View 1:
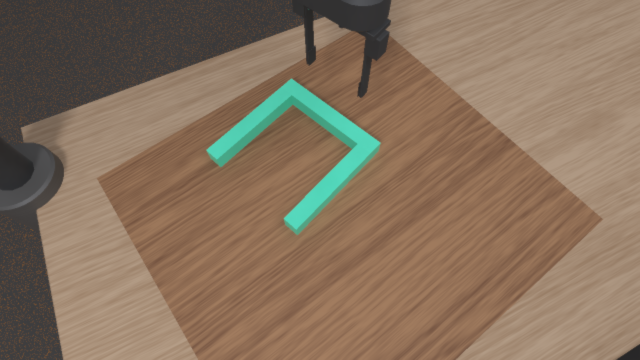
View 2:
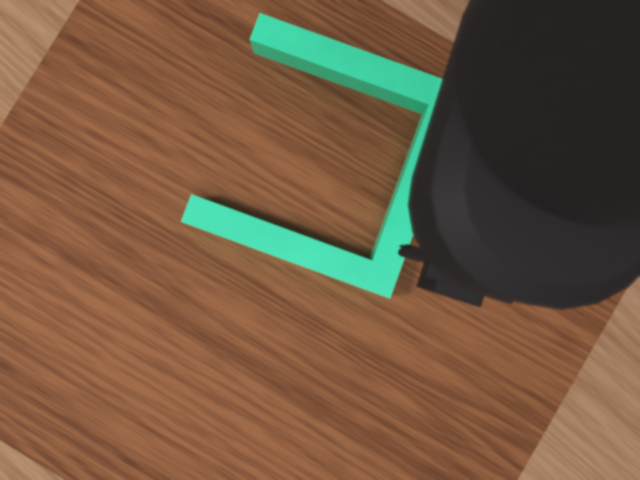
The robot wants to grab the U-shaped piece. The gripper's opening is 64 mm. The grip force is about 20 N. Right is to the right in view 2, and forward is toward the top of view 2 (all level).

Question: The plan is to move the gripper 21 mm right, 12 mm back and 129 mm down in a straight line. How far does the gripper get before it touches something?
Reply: About 85 mm
